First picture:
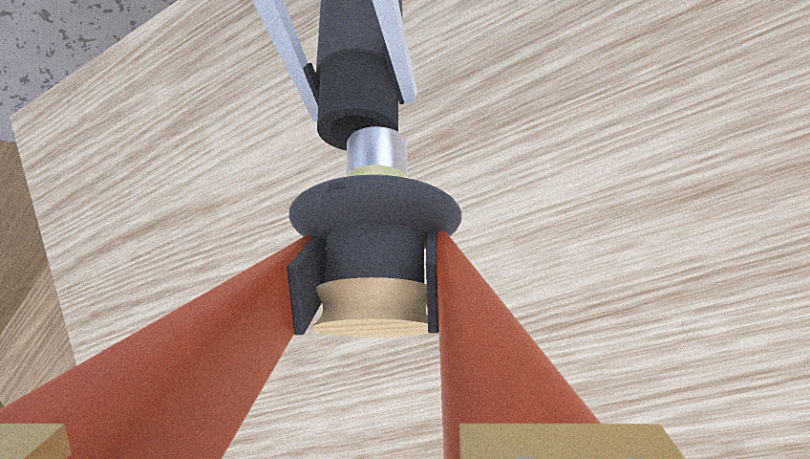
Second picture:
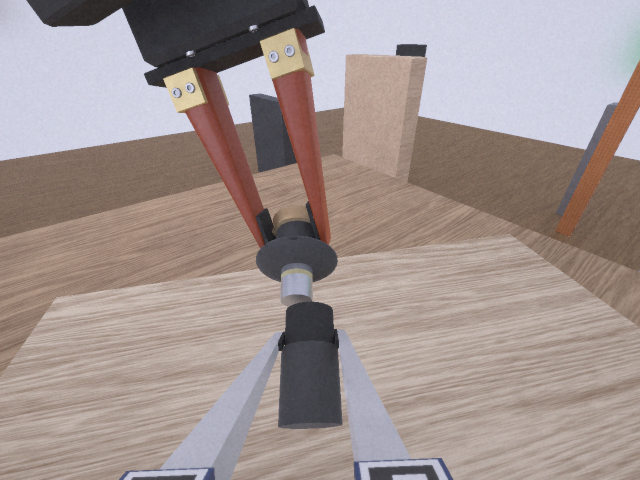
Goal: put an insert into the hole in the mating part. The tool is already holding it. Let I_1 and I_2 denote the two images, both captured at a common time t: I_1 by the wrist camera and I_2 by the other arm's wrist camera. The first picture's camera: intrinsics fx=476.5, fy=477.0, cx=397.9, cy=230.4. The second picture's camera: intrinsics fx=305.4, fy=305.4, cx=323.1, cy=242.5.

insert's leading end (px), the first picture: (377, 142)
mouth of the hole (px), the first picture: (357, 131)
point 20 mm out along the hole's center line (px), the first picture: (356, 188)
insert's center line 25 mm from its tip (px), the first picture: (376, 217)
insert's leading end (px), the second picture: (296, 301)
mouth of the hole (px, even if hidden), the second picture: (309, 311)
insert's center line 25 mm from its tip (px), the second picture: (297, 263)
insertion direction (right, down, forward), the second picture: [0.03, 0.82, -0.58]
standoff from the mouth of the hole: 0.6 cm
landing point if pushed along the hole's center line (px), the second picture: (296, 311)
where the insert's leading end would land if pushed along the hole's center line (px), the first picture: (377, 125)
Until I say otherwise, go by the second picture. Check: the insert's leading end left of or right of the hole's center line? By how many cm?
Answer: 0.7 cm left
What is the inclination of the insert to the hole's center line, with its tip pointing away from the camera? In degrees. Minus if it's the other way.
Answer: 0
